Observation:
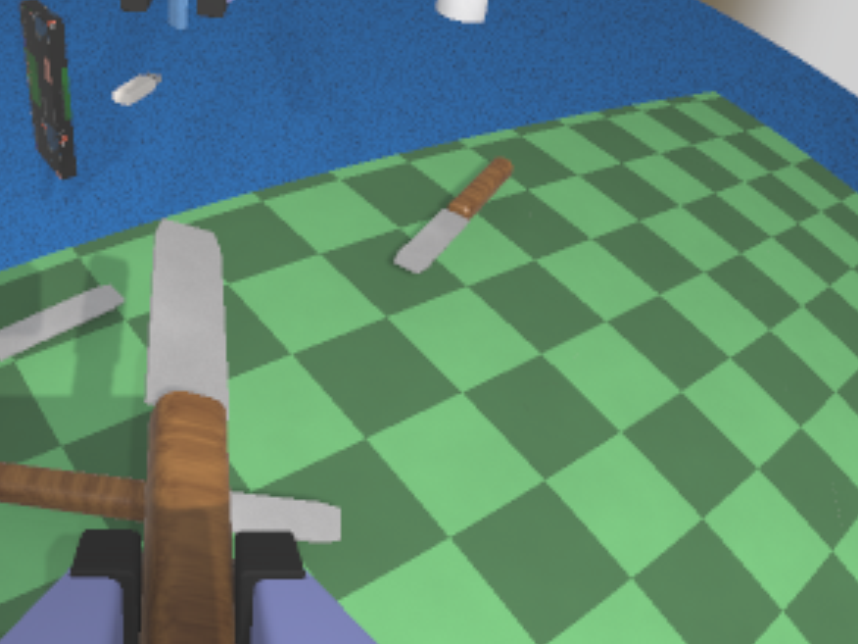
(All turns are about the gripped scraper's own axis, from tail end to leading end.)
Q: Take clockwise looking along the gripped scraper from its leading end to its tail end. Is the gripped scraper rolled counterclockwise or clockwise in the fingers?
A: Counterclockwise
